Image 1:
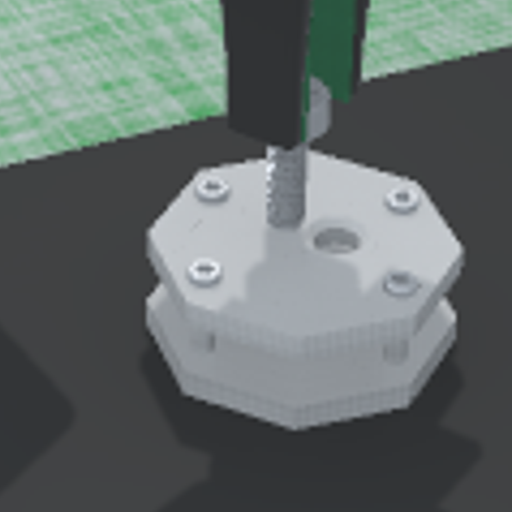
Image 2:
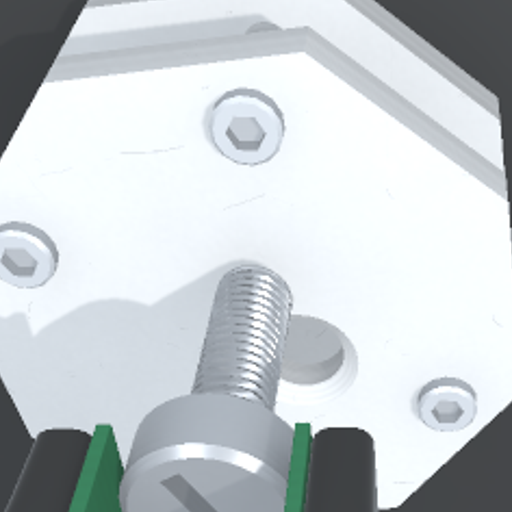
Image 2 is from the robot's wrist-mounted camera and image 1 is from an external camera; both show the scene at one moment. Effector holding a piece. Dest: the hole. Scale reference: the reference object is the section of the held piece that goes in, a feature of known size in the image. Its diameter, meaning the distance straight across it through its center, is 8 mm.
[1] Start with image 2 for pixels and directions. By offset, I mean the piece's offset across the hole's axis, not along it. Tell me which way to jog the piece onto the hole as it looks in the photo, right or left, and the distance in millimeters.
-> Right, 6 millimeters
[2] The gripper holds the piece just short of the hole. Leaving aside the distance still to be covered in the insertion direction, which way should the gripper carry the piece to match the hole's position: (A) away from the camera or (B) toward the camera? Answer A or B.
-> A
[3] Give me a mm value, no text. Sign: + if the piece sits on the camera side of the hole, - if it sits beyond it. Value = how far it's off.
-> 9
